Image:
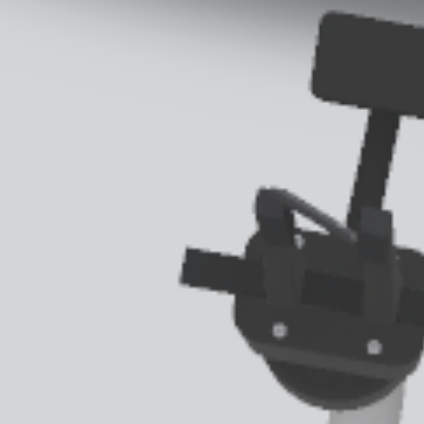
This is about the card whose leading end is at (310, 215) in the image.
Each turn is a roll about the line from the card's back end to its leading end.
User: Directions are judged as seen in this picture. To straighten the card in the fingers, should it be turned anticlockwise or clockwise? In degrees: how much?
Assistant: Anticlockwise, 21°
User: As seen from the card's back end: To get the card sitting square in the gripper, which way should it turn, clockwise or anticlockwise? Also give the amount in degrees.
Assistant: Clockwise, 21°
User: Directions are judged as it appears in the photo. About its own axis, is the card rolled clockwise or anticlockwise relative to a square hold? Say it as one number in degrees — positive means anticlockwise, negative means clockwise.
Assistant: -21
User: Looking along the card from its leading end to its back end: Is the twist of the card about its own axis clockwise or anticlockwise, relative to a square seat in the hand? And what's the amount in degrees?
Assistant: Clockwise, 21°
